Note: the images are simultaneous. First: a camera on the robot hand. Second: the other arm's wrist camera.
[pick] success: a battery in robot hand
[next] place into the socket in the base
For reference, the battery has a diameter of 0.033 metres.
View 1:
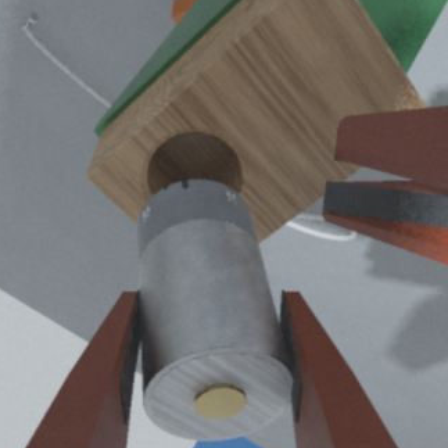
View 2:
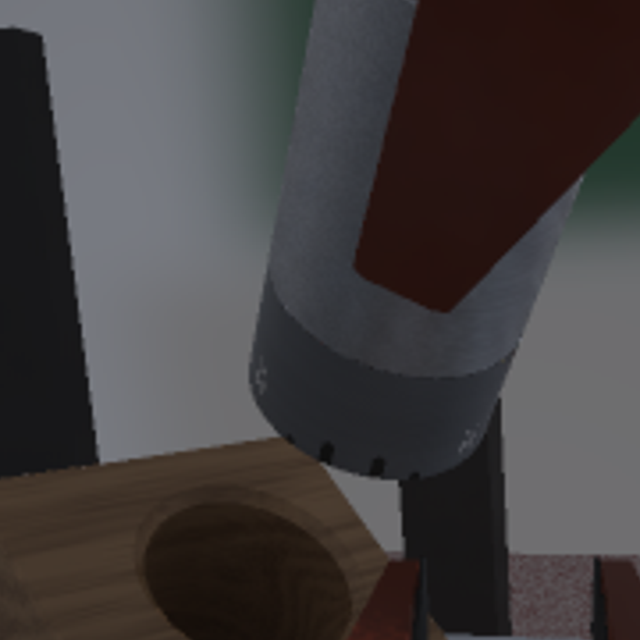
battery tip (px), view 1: [194, 228]
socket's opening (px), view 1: [195, 181]
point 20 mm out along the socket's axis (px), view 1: [195, 207]
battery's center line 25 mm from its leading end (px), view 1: [203, 287]
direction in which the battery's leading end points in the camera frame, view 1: [-0.11, -0.71, 0.70]
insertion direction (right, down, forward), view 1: [-0.03, -0.59, 0.81]
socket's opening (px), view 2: [255, 573]
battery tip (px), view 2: [370, 392]
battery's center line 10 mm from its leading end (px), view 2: [386, 336]
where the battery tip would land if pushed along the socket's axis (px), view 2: [276, 580]
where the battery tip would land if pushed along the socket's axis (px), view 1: [194, 171]
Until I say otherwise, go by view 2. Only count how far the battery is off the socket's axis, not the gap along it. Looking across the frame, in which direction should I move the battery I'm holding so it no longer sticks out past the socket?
To the left.
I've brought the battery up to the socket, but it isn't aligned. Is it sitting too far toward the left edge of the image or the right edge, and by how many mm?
The right edge, 3 mm
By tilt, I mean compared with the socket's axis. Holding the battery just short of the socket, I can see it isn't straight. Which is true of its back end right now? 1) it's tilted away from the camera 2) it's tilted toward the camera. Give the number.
2
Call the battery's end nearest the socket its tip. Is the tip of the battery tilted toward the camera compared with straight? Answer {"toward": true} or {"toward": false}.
{"toward": false}
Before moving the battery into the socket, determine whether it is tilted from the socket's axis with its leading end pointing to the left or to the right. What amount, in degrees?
right, 8.0 degrees
